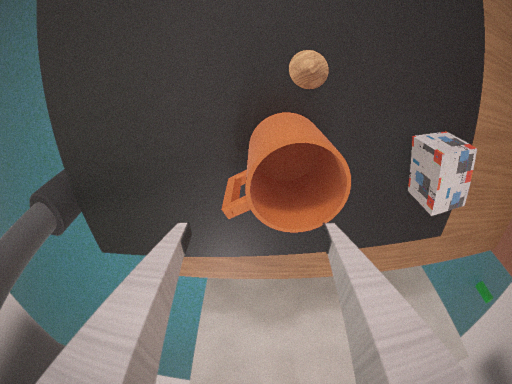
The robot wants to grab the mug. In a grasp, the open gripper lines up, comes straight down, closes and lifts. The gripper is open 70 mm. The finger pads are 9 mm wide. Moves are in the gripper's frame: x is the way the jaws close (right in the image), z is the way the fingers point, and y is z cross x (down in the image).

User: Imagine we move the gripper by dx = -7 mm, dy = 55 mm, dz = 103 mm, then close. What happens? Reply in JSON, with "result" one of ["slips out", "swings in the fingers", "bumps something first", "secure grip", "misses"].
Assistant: {"result": "bumps something first"}

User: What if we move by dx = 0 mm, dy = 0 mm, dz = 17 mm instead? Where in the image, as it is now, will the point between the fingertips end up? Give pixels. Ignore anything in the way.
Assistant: [256, 210]

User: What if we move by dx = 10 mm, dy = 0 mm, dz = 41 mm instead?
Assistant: [271, 190]
